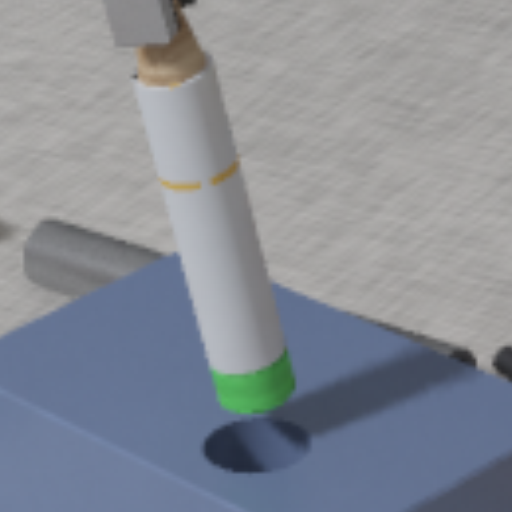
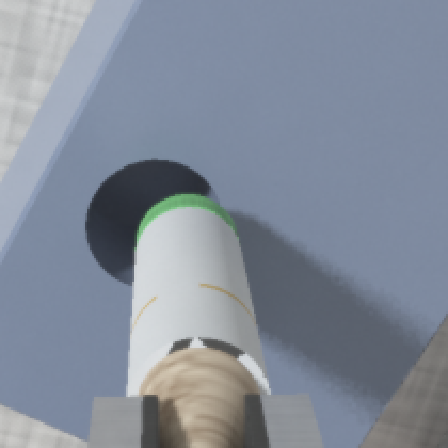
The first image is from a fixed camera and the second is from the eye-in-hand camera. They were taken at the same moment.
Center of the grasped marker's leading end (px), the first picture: (258, 395)
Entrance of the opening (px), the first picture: (257, 445)
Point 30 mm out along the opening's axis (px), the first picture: (245, 287)
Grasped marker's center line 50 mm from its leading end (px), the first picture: (190, 138)
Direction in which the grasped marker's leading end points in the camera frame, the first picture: [0.27, 0.83, 0.48]
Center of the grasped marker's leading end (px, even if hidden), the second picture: (187, 242)
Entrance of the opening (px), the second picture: (154, 225)
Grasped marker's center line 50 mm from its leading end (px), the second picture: (195, 363)
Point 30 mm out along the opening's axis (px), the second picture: (177, 317)
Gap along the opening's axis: 7.6 mm
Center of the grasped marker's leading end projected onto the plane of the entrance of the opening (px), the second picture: (181, 222)
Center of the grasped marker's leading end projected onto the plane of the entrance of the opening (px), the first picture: (261, 434)
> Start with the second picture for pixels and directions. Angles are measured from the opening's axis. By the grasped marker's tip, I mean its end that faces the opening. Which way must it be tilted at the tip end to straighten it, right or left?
left
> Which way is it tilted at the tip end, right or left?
right
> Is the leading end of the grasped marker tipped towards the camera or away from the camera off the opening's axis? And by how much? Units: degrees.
Away, 9°
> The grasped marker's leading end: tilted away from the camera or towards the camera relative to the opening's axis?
Away
